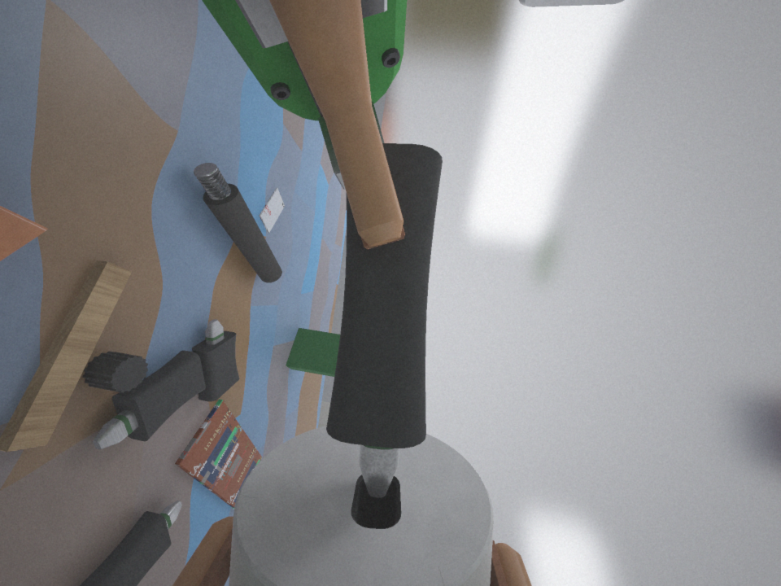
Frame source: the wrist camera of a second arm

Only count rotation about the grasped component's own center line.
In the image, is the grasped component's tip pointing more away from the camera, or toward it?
away

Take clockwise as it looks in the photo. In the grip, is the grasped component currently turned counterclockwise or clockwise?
clockwise

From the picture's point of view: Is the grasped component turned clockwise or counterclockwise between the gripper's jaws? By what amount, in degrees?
clockwise, 5°

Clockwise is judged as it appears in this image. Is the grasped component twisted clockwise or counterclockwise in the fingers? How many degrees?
clockwise, 5°

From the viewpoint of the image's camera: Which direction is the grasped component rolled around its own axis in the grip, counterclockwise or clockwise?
clockwise
